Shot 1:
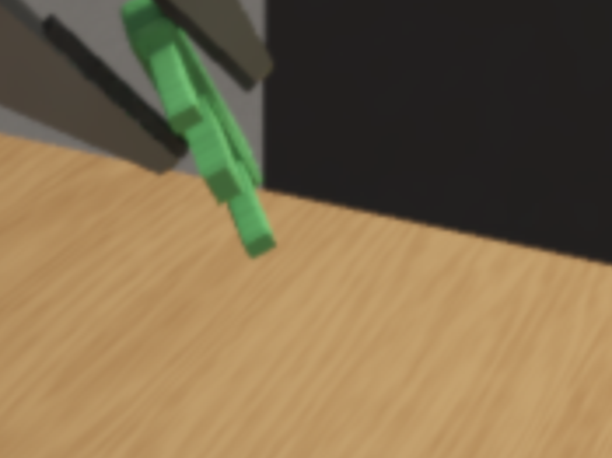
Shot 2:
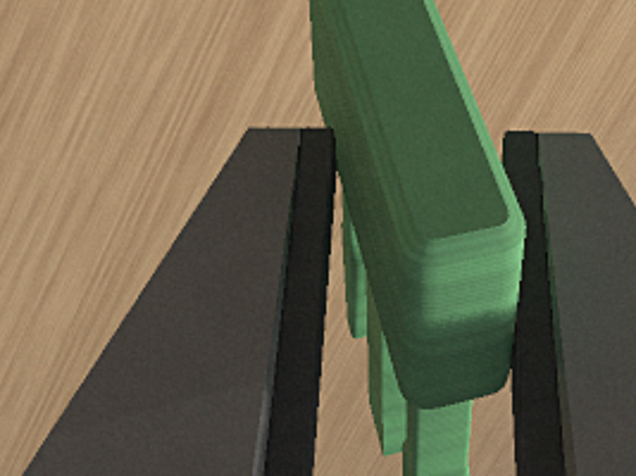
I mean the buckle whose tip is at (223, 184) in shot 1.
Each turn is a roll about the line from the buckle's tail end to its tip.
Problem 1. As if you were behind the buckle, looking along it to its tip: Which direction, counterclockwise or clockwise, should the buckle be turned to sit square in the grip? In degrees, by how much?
16° clockwise
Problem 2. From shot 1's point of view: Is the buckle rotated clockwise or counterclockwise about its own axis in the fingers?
Clockwise
